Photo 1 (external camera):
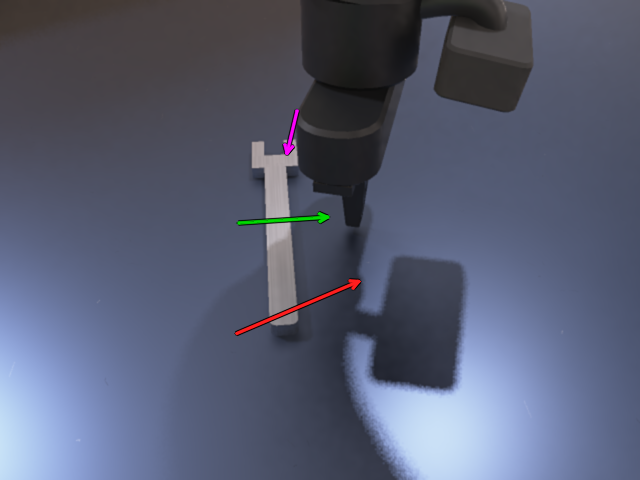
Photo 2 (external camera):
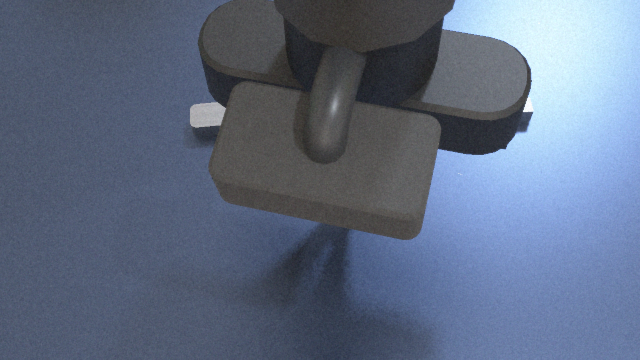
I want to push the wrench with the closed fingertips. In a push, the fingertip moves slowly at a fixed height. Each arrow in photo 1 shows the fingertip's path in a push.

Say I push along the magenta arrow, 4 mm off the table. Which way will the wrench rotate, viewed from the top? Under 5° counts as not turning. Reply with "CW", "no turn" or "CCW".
no turn
